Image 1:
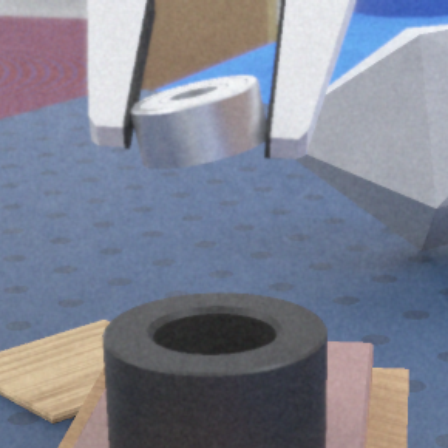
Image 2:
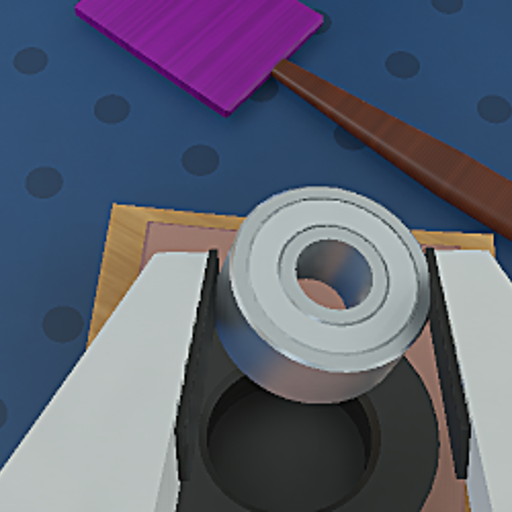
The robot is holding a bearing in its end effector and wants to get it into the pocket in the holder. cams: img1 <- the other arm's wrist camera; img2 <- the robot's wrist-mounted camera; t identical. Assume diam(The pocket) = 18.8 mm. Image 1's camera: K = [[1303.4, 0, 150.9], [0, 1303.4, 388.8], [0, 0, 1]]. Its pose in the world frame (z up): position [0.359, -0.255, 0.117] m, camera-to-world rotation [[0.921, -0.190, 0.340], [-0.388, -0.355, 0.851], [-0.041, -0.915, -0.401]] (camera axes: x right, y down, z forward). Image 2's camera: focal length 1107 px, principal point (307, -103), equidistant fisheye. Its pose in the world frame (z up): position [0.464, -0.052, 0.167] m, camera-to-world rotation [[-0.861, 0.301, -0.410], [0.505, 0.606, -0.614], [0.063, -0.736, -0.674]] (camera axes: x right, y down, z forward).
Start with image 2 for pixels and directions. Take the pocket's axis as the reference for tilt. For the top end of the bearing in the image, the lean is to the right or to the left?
right
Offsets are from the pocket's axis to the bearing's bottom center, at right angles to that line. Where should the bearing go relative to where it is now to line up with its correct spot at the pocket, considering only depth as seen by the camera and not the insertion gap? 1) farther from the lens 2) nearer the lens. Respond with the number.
2
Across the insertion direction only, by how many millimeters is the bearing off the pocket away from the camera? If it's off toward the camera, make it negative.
+2.2 mm
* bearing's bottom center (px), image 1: (205, 149)
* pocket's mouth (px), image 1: (214, 329)
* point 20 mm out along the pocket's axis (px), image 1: (211, 201)
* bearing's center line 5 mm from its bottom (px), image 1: (198, 114)
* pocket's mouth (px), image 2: (289, 434)
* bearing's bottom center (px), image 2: (310, 312)
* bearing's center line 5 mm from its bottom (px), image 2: (325, 289)
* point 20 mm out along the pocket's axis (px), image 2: (300, 367)
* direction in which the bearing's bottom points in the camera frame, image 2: [-0.26, 0.71, 0.66]
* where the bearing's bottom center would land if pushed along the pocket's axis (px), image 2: (294, 417)
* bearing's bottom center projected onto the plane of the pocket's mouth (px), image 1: (210, 334)
